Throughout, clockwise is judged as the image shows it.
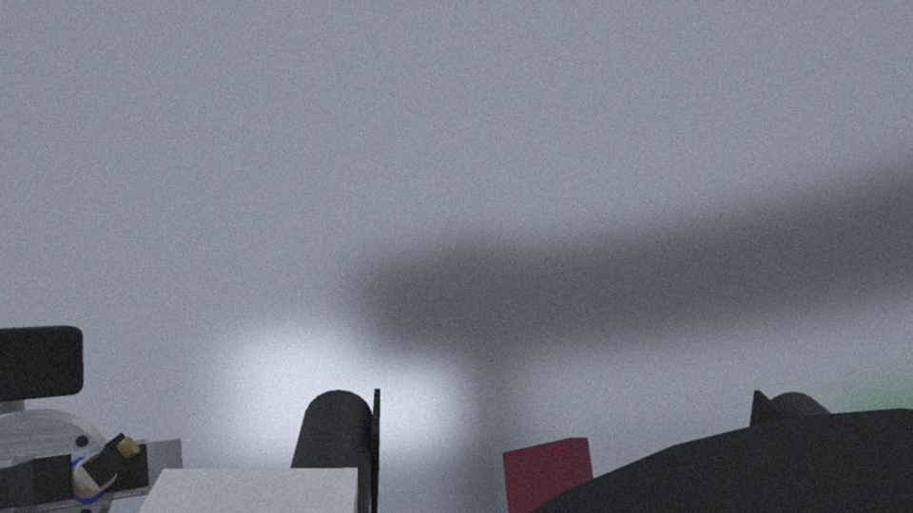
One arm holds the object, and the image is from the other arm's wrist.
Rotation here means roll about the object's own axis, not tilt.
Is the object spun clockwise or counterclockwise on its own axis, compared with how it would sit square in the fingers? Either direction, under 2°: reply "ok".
Counterclockwise

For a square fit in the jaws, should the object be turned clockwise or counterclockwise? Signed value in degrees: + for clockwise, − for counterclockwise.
32
